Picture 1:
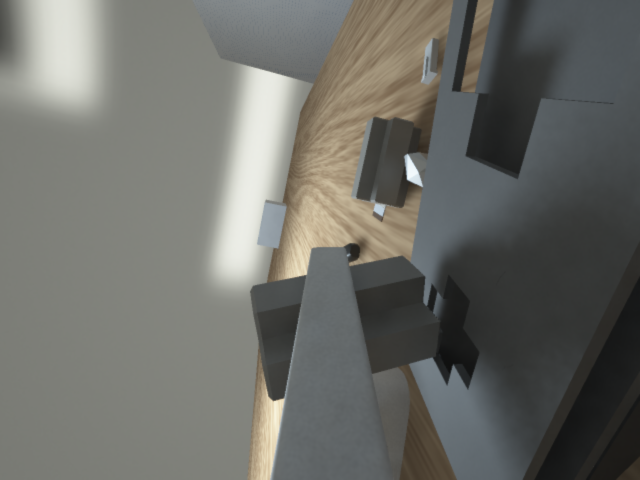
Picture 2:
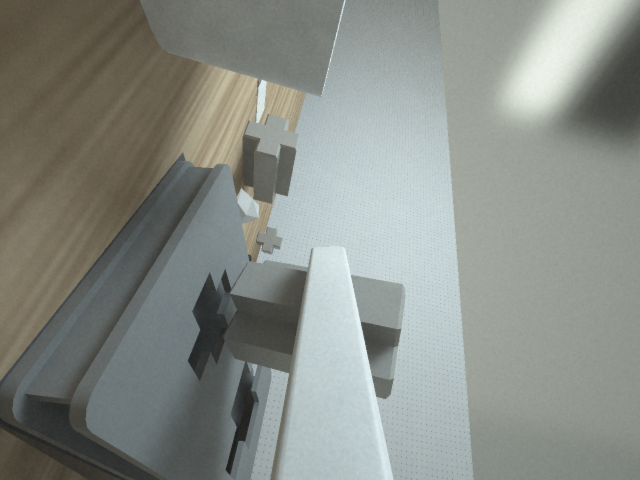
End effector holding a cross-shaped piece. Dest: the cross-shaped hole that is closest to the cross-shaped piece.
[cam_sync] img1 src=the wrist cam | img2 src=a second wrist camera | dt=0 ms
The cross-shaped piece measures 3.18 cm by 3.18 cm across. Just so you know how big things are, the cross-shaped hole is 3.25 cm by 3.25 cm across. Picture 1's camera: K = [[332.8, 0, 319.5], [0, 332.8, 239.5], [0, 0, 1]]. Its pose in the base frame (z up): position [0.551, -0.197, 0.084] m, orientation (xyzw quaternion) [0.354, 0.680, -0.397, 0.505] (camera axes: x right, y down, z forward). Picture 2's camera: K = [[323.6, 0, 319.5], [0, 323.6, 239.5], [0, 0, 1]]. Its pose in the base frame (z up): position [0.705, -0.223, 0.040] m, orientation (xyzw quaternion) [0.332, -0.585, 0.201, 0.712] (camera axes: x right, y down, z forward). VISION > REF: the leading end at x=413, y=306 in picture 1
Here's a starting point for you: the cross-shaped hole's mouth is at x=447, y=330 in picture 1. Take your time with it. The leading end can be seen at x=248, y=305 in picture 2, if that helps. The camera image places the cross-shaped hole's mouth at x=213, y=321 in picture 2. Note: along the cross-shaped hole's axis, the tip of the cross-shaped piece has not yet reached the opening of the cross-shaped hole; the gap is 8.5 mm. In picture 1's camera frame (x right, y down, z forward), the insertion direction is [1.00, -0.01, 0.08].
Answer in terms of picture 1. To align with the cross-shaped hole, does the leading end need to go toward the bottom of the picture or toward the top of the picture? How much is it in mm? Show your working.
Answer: Leading end at x=413, y=306, cross-shaped hole at x=447, y=330
Gap along the axis ≈ 8.5 mm
Pushed straight in, it lands at x=438, y=305
Its miss has a component of 25.7 px toward the top of the picture
Scale that way ≈ 3.23 px/mm
Offset = 25.7 / 3.23 = 8.0 mm
=> Down, 8.0 mm
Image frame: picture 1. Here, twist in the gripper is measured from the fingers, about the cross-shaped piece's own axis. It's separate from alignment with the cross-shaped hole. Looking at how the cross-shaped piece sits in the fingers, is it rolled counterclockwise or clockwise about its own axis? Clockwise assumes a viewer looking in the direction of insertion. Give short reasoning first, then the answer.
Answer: Across its leading end, its midline runs from x=410, y=340 to x=415, y=267
Square in the fingers, that would run from x=407, y=335 to x=419, y=271
So it's rolled about 9° counterclockwise
=> Counterclockwise
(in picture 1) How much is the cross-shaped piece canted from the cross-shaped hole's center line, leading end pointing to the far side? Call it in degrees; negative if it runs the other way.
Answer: 5
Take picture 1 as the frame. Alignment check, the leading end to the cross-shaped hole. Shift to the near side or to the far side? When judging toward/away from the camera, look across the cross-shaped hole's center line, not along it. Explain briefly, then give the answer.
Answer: Picture 1: leading end at x=413, y=306, cross-shaped hole at x=447, y=330
Picture 2: leading end at x=248, y=305, cross-shaped hole at x=213, y=321
Let g be the gap along the axis, d the offset away from picture 1's camera, and s the offset downward in picture 1
s ≈ -8.0 mm
In picture 1 it looks 9.6 mm out along the axis: 0.91 g + 0.42 d + 0.02 s = 9.6
In picture 2 it looks -6.2 mm across the axis (down is positive): -0.98 d + 0.18 s = -6.2
Solving: g = 8.5 mm, d = 4.9 mm
=> Near side
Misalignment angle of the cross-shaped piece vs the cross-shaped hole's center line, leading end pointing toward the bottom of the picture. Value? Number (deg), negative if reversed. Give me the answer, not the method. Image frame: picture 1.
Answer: -11
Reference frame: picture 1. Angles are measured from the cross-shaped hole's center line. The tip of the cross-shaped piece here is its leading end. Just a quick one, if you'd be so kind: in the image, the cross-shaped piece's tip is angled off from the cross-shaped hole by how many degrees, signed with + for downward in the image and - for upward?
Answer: -11°
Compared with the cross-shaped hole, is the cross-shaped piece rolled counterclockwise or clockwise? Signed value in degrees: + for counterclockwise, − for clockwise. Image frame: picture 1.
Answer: 0
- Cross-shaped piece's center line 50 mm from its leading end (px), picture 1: x=260, y=342
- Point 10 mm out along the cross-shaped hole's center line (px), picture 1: x=416, y=331
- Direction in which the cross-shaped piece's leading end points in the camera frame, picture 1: [0.96, -0.18, 0.20]
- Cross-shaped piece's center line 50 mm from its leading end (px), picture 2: x=397, y=338
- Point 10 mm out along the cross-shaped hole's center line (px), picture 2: x=244, y=324
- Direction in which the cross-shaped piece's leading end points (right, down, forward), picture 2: [-0.96, -0.15, 0.25]
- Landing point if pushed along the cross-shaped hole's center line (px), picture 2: x=224, y=303
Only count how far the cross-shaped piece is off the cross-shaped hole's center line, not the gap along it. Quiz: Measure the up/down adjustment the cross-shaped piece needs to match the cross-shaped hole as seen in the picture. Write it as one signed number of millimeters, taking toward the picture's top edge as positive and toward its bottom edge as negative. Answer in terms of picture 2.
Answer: -6.0 mm
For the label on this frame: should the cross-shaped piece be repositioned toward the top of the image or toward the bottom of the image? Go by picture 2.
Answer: Bottom
